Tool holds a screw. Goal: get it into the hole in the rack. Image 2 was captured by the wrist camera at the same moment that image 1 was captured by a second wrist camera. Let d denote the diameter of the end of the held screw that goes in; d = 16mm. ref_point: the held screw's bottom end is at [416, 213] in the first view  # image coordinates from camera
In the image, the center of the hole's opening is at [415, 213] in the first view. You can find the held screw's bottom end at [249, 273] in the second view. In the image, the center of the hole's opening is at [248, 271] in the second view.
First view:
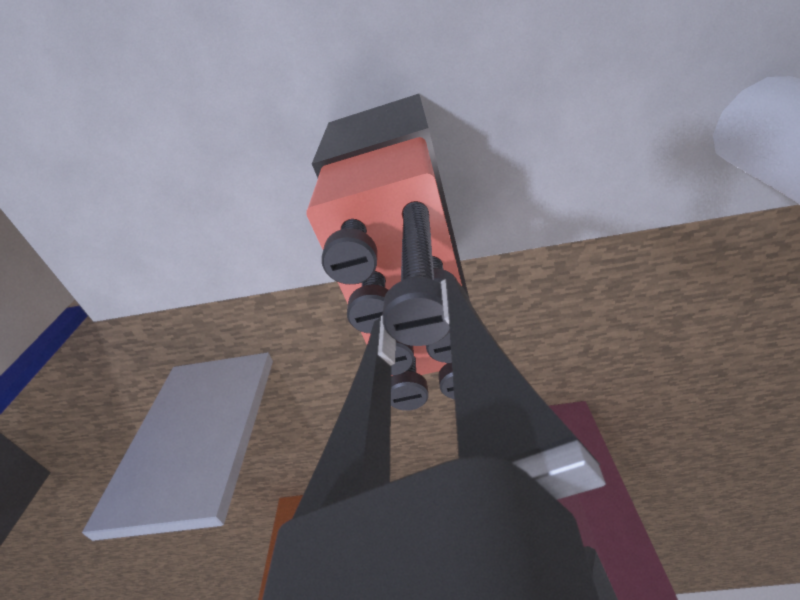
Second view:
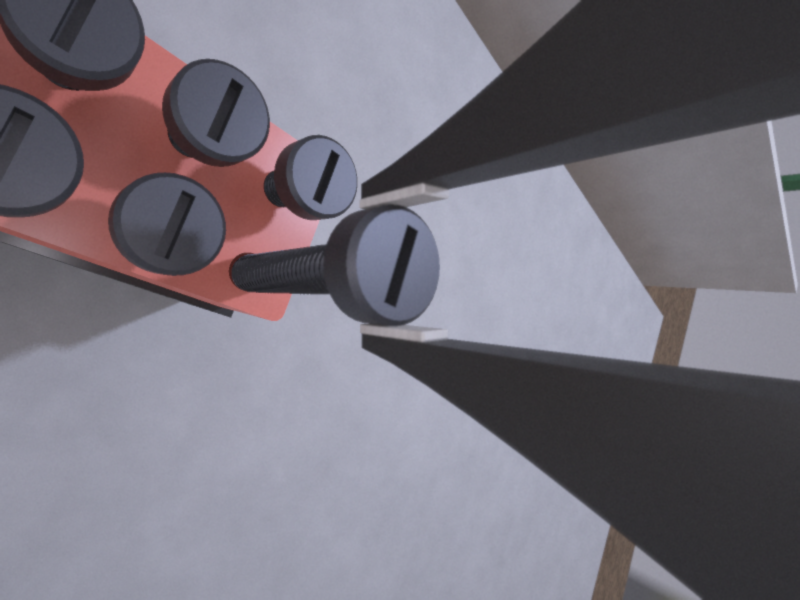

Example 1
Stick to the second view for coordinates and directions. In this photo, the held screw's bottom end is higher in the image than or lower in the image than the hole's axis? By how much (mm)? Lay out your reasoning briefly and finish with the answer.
Tip at [249, 273], hole at [248, 271]
Gap along the axis ≈ 0.5 mm
Pushed straight in, it lands at [248, 273]
Its miss has a component of 1.9 px down in the image
Scale that way ≈ 2.37 px/mm
Offset = 1.9 / 2.37 = 0.8 mm
Answer: lower, 0.8 mm

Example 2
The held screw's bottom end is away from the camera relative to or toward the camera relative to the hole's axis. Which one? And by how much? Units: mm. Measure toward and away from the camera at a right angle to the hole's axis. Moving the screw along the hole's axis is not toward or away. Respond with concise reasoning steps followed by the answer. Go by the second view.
The second view: tip at [249, 273], hole at [248, 271]
The first view: tip at [416, 213], hole at [415, 213]
Let g be the gap along the axis, d the offset away from the second view's camera, and s the offset downward in the second view
s ≈ 0.8 mm
In the second view it looks 0.4 mm out along the axis: 0.36 g + 0.93 d - 0.01 s = 0.4
In the first view it looks -0.3 mm out along the axis: 0.44 g - 0.8 d - 0.4 s = -0.3
Solving: g = 0.5 mm, d = 0.2 mm
Answer: away, 0.2 mm

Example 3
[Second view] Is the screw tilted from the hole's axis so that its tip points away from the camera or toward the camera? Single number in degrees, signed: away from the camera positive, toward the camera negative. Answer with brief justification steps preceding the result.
If it were straight, the screw would be seen about 21° from end-on
It's seen about 21° from end-on
Its rear end leans 21 - 21 = 0°
Answer: 0

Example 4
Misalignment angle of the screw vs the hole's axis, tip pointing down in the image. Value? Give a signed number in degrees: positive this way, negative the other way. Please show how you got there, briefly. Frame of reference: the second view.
Tip at [249, 273]
50 mm back along its center line: [307, 270]
If it were straight, that would be at [307, 278]
The difference has a component of 8.2 px up in the image
At about 3.02 px/mm, that's 8.2 / 3.02 = 2.7 mm
Its rear end leans asin(2.7 / 50) = 3° that way, so its tip points down in the image
Answer: 3
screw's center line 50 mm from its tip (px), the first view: [417, 259]
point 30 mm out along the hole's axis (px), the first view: [418, 238]
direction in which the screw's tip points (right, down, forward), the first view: [0.02, -0.63, 0.77]
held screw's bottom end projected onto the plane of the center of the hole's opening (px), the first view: [416, 212]

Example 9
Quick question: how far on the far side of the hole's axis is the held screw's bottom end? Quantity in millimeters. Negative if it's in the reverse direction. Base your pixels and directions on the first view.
-0.6

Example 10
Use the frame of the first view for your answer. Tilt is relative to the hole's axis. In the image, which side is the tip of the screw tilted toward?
Right

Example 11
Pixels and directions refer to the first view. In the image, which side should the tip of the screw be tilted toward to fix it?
Left
